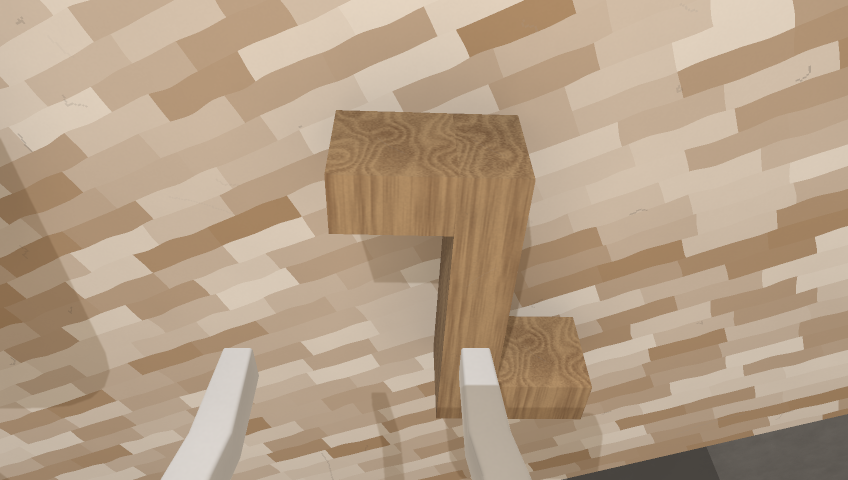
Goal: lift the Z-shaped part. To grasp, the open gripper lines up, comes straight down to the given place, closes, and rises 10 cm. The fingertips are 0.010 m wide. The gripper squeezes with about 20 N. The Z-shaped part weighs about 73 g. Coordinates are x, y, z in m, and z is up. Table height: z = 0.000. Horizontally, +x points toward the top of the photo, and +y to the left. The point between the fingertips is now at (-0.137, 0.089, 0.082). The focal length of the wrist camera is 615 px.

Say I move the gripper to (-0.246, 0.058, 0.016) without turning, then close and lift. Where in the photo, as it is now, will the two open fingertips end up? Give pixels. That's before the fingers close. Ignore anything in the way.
(406, 399) and (513, 399)

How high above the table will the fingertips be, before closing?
0.016 m

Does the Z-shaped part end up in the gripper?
No.

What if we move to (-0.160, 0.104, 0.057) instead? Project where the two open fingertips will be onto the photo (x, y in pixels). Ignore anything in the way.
(233, 343) and (396, 343)

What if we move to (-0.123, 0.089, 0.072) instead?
(253, 286) and (459, 287)

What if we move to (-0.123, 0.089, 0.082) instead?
(243, 317) and (462, 318)
